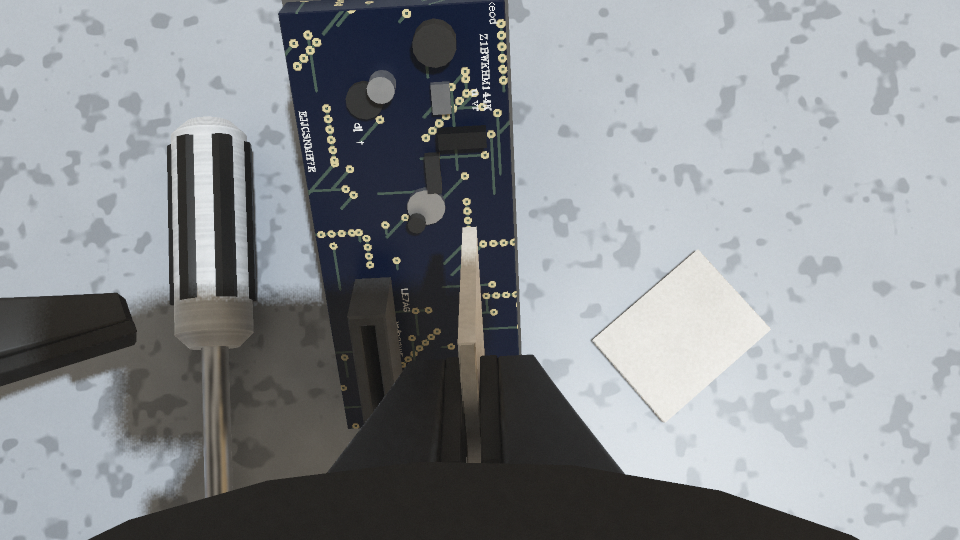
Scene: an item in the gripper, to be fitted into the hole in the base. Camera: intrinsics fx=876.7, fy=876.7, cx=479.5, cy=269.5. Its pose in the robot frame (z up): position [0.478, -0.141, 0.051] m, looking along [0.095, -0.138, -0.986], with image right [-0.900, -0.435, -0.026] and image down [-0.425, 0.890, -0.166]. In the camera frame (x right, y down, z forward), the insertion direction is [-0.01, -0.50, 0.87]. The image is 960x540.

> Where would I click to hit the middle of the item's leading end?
(474, 295)
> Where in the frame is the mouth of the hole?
(375, 380)
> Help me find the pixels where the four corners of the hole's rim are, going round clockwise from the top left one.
(360, 327), (374, 326), (388, 430), (375, 430)
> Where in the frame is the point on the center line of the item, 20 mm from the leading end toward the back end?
(473, 369)
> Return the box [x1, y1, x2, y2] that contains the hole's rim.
[360, 326, 388, 430]
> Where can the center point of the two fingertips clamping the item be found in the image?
(473, 383)
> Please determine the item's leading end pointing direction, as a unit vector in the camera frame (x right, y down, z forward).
[0.00, -0.47, 0.88]
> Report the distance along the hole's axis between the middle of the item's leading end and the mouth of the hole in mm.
17 mm
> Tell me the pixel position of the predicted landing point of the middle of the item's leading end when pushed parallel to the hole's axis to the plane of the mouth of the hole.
(473, 243)
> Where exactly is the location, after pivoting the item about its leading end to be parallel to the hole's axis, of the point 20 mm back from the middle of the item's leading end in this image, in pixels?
(475, 373)
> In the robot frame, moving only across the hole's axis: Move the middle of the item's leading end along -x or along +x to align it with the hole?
+x
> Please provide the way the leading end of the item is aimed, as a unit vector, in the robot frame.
[0.28, -0.54, -0.79]
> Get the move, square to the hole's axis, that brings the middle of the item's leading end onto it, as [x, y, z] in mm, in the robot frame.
[7.4, 28.9, -18.0]
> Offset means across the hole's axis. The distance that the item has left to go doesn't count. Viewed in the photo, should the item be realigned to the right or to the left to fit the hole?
Left
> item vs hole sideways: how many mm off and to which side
16 mm, right
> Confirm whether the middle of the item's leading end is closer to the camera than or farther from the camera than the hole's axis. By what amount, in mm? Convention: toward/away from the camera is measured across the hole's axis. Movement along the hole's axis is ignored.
31 mm closer
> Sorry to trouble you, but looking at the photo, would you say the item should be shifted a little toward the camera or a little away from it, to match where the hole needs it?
away
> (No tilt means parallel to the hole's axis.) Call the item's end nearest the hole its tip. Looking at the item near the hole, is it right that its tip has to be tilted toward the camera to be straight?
Yes
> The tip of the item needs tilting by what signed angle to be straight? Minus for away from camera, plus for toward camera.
+2°
